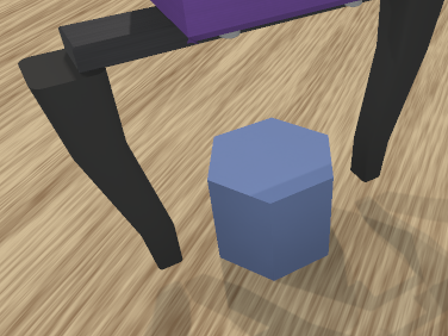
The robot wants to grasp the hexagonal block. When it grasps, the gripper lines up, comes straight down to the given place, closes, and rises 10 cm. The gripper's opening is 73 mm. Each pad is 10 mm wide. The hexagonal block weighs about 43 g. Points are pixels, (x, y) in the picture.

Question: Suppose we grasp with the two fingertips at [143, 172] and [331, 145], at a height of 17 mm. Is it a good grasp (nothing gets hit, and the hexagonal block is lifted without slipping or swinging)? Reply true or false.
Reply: false
